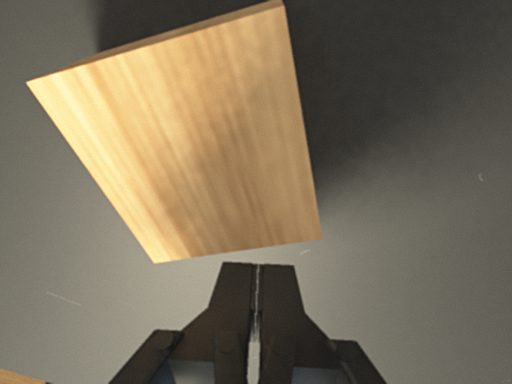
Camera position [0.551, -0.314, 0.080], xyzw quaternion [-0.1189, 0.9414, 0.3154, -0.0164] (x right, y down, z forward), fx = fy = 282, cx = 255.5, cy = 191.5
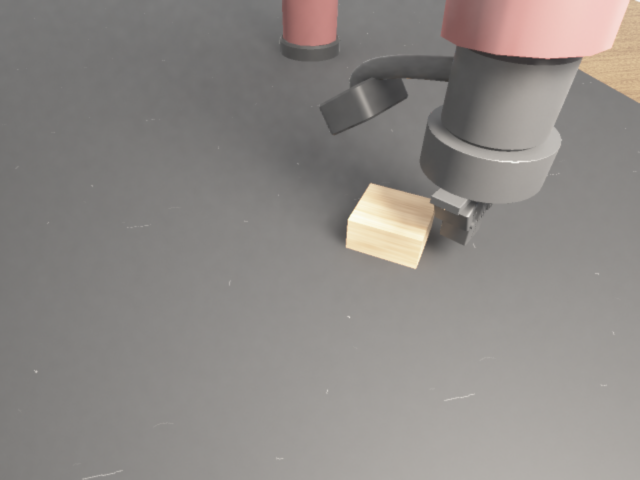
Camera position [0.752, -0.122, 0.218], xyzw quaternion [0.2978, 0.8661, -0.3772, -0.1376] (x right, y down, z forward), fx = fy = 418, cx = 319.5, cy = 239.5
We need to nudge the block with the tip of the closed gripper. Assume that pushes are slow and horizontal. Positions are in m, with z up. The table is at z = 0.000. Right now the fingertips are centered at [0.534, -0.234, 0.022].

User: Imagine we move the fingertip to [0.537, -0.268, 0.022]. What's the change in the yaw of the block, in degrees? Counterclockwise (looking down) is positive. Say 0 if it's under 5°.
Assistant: 15
